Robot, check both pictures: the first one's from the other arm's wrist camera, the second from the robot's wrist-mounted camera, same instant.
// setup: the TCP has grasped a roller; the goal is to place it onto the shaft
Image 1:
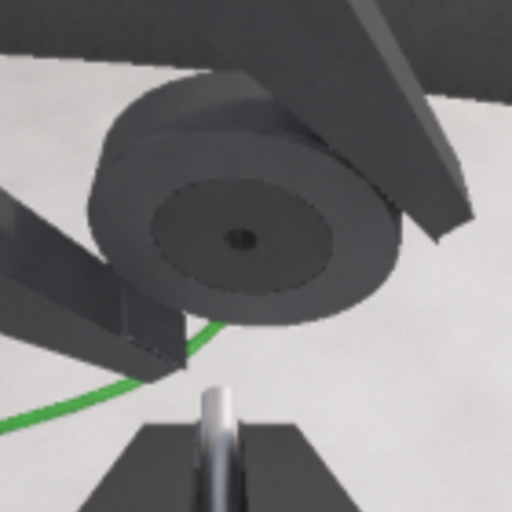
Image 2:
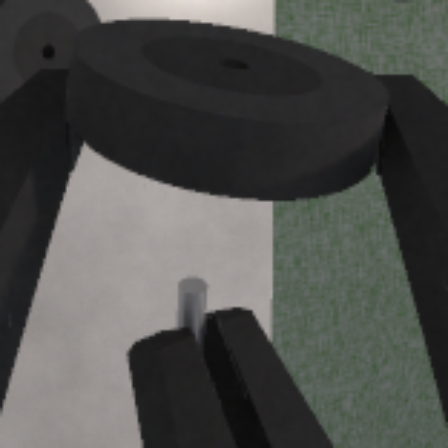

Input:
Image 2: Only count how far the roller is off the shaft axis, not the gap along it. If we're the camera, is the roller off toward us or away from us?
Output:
away from us

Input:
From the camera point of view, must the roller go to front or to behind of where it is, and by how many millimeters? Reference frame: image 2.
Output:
To front, 2 mm

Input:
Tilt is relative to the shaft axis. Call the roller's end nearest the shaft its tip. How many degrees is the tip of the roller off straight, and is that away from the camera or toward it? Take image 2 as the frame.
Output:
4°, toward the camera

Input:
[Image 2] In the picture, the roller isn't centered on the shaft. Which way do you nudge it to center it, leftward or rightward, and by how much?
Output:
Leftward, 3 mm

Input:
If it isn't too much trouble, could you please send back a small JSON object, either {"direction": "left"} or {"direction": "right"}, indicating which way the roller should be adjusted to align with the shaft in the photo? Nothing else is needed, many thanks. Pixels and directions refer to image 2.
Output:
{"direction": "left"}

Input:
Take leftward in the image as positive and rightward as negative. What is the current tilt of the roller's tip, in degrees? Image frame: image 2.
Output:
6°
